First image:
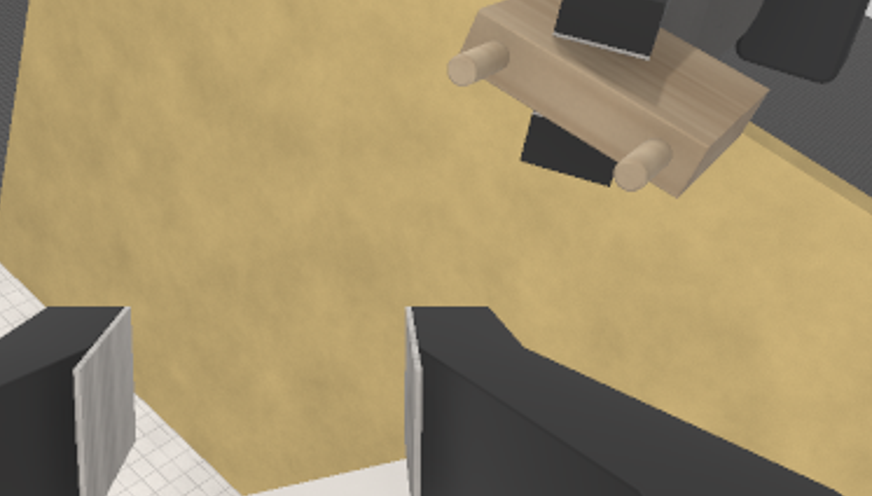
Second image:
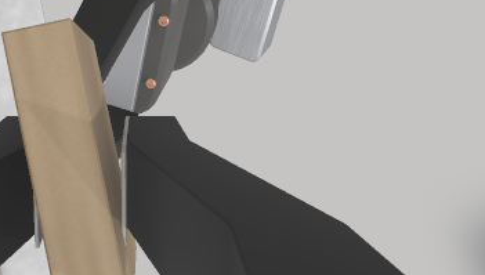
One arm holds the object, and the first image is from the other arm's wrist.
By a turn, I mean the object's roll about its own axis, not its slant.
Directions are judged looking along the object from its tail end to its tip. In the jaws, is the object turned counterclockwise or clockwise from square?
Counterclockwise

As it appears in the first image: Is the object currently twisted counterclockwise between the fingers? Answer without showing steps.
No

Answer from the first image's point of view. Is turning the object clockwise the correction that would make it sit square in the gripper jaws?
No

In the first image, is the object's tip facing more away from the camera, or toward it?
Toward

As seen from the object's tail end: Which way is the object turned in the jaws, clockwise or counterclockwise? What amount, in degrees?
Counterclockwise, 12°
